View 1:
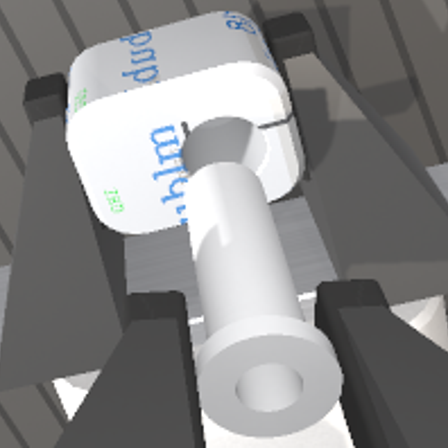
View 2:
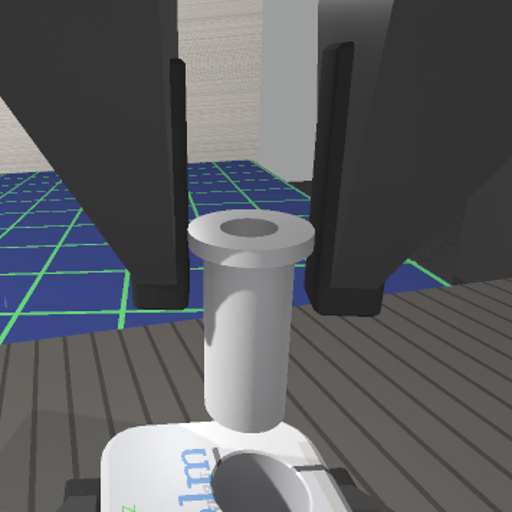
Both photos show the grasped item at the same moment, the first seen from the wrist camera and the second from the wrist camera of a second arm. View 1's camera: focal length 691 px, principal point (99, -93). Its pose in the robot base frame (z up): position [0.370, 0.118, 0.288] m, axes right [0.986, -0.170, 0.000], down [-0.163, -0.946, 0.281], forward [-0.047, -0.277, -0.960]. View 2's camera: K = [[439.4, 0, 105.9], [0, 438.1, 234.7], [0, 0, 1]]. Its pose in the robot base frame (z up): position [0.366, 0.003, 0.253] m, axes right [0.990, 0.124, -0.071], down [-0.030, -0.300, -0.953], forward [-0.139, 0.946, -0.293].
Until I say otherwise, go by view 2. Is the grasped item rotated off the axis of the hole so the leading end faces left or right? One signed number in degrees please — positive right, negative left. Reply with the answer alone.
1
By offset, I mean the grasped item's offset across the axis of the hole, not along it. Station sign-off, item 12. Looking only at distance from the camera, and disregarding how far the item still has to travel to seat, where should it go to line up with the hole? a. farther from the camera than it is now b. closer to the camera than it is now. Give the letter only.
b
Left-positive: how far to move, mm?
-2.8 mm
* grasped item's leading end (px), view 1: (223, 194)
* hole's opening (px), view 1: (225, 153)
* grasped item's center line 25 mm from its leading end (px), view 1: (268, 381)
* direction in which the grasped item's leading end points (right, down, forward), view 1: [0.00, -0.33, 0.94]
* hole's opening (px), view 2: (259, 489)
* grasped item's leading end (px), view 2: (243, 404)
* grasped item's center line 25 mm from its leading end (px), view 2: (248, 232)
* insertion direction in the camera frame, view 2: [0.07, 0.93, 0.36]
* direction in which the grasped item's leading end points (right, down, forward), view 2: [0.08, 0.94, 0.34]
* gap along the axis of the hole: 11.6 mm
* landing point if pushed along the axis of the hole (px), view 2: (240, 466)
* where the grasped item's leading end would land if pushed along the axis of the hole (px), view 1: (208, 136)
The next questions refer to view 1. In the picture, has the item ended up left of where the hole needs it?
Yes
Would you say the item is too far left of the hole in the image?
Yes
